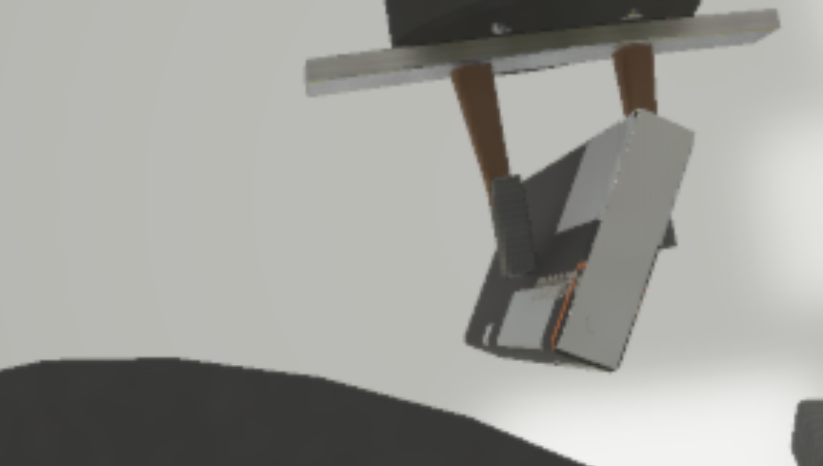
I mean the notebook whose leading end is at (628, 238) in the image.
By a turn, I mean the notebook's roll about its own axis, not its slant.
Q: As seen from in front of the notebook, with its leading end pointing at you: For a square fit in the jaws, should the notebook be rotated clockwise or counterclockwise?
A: Counterclockwise
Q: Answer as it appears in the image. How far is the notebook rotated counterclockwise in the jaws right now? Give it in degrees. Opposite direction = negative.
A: -31
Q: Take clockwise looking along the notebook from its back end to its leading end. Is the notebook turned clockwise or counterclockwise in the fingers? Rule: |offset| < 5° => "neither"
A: Counterclockwise
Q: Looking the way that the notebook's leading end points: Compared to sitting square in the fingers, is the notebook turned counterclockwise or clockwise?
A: Counterclockwise
